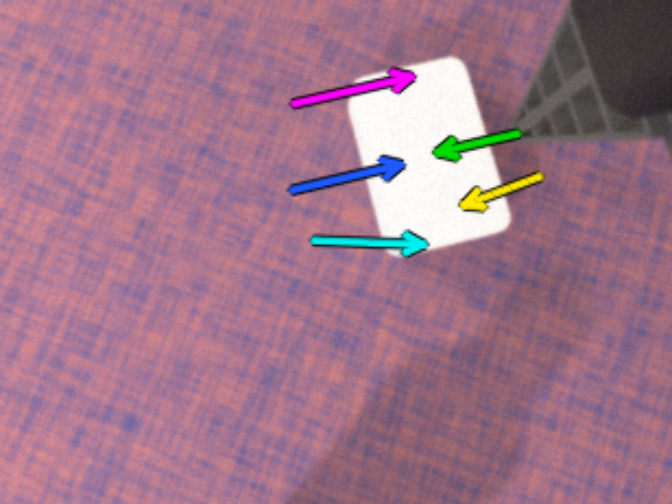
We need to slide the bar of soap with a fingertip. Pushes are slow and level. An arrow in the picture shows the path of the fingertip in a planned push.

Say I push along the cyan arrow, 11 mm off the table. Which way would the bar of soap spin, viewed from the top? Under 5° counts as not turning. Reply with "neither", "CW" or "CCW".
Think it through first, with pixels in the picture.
The push goes from (314, 240) to (423, 244).
In the picture, it goes mostly right.
The center of mass is at (424, 158).
The push's line passes below the center of mass.
Pushing right, below the center of mass, turns it counterclockwise.
Answer: CCW
